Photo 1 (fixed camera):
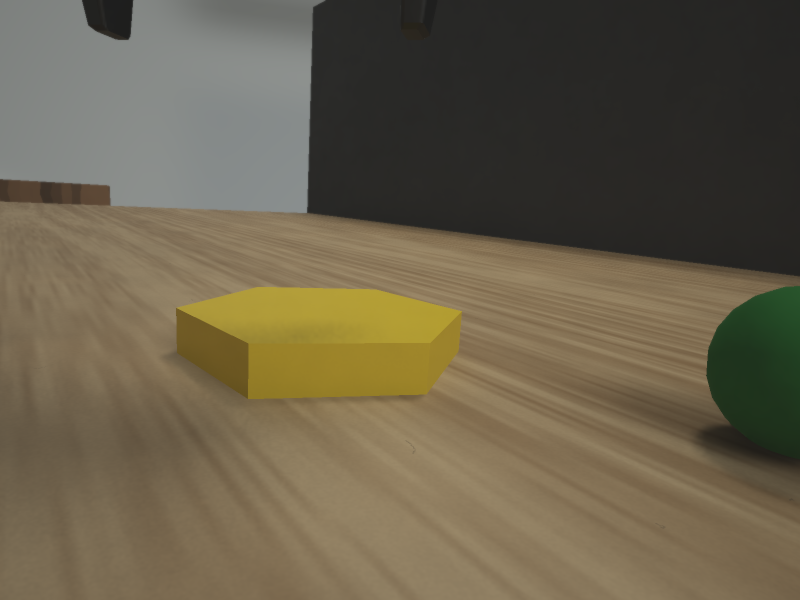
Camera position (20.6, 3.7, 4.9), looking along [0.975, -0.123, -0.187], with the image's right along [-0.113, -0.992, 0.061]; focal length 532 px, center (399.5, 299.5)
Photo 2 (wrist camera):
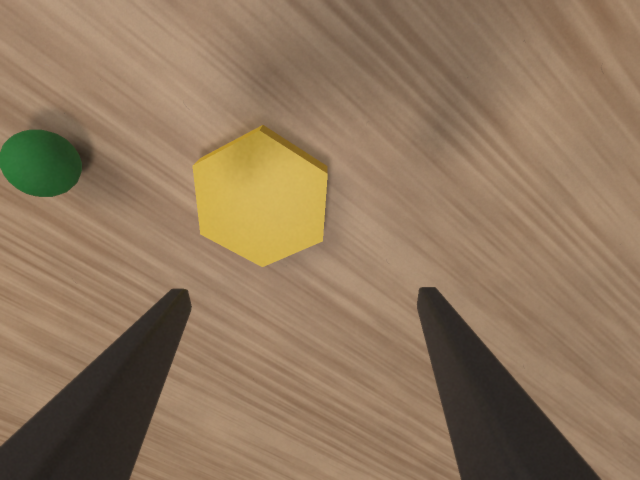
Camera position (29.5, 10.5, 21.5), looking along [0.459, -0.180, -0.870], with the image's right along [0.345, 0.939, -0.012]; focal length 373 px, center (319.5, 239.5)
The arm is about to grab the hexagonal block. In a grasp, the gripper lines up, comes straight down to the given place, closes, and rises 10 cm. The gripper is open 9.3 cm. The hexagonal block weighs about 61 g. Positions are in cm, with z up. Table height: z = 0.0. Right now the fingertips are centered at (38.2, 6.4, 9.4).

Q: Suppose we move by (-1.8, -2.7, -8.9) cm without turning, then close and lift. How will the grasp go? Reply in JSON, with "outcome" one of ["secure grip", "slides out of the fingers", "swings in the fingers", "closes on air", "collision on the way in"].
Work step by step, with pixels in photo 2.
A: Open fingertips: (181, 196) and (334, 194)
Their height above the table: 0.5 cm
Way in: clear.
The fingers overlap it by 0.9 cm from their tips.
Width at the pads: 7.6 cm
Once gripped, the pads press on it head-on.
Weight: about 61 g
Center of mass: (262, 200), 0.3 cm horizontally from the middle of where it's gripped
The pads can hold that.
Answer: {"outcome": "secure grip"}
